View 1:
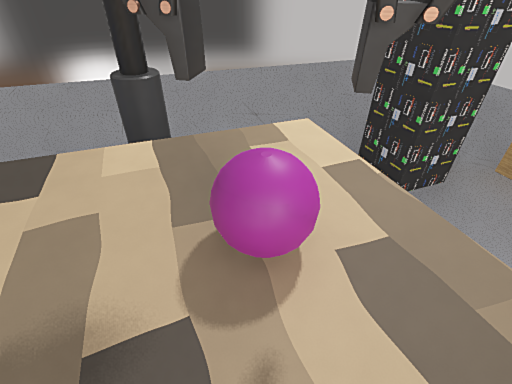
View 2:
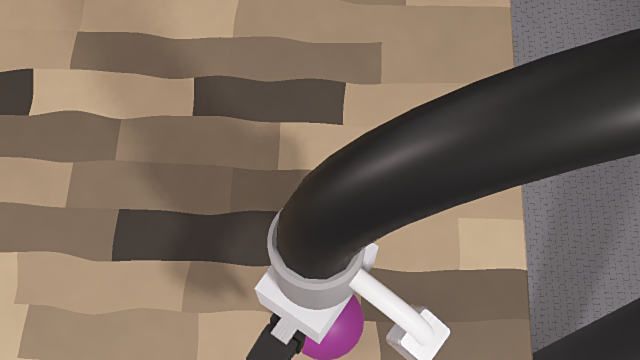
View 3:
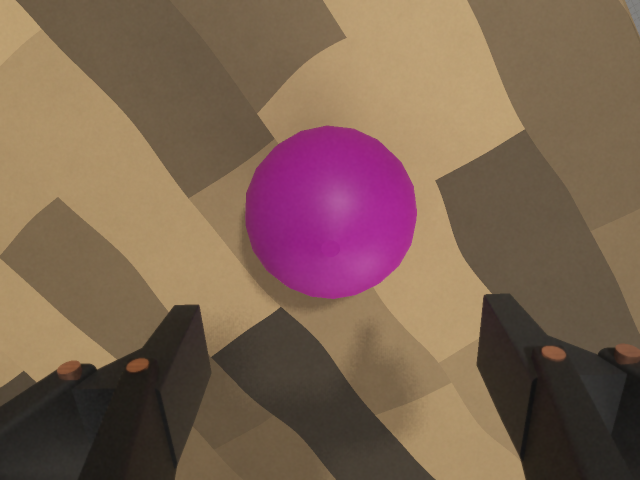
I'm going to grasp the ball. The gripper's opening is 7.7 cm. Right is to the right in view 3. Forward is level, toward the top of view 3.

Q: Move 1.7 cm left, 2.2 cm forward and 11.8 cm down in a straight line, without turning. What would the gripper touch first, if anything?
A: The ball
